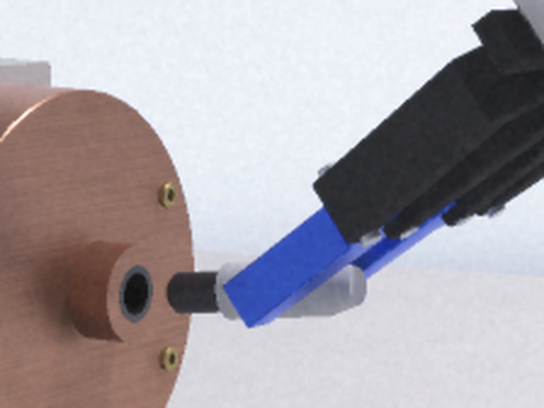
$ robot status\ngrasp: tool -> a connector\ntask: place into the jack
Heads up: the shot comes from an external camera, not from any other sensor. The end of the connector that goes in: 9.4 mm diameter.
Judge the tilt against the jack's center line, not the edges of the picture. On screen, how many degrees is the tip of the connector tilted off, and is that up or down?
7°, down

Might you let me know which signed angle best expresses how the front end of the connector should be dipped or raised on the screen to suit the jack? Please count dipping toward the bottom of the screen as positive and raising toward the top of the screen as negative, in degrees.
-7°

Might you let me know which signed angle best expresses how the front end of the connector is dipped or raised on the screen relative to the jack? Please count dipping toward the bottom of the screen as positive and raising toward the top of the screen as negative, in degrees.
+7°

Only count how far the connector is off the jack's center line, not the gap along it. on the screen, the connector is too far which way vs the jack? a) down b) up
b

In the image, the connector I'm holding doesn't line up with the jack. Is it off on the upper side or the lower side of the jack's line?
upper
